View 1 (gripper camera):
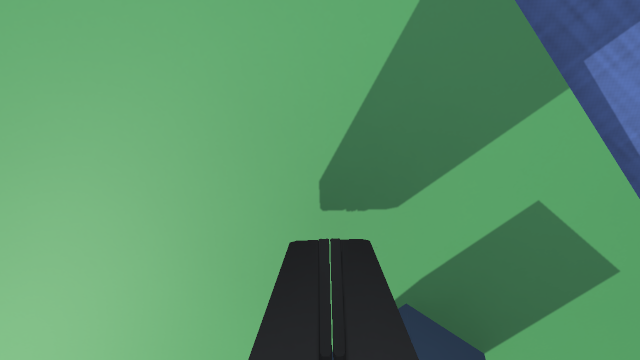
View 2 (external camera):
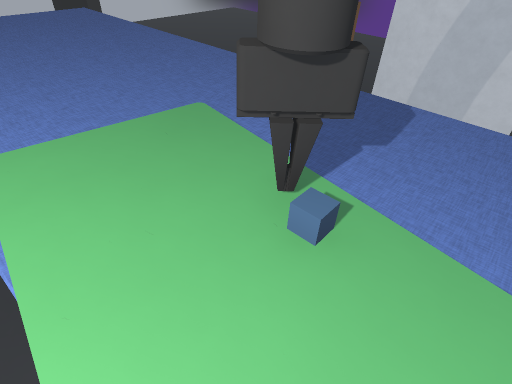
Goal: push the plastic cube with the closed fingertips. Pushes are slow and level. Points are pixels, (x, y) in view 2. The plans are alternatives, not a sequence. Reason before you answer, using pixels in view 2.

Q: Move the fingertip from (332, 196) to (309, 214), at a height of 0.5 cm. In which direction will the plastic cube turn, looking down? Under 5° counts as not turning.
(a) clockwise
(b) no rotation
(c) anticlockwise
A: Center of mass: (312, 215)
Looking along the push, its line passes 0.8 cm right of the center of mass.
Pushing on the right turns it counterclockwise.
Answer: c

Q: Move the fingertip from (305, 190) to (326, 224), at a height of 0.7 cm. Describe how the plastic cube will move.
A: Center of mass: (312, 215)
Looking along the push, its line passes 1.1 cm left of the center of mass.
Pushing on the left turns it clockwise.
Answer: It slides, and turns clockwise by about 30° (seen from above).

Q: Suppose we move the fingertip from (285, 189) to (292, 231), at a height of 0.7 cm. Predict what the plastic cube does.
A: Center of mass: (312, 215)
Looking along the push, its line passes 1.7 cm right of the center of mass.
Pushing on the right turns it counterclockwise.
Answer: It slides, and turns counterclockwise by about 40° (seen from above).

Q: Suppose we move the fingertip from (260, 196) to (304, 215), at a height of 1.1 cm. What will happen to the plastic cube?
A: Center of mass: (312, 215)
The line of the push goes through the center of mass.
That leaves almost no lever to turn it.
Answer: It slides along with almost no turn.
